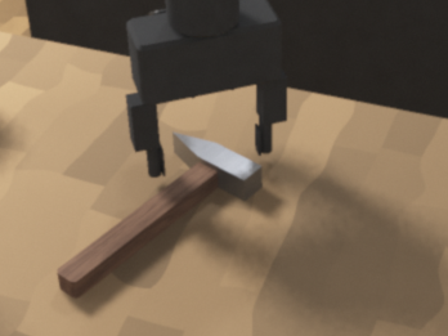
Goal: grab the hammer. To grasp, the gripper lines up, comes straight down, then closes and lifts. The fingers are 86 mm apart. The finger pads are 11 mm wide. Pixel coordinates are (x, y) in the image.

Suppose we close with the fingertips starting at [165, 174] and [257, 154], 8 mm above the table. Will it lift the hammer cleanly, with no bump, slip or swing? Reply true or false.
true
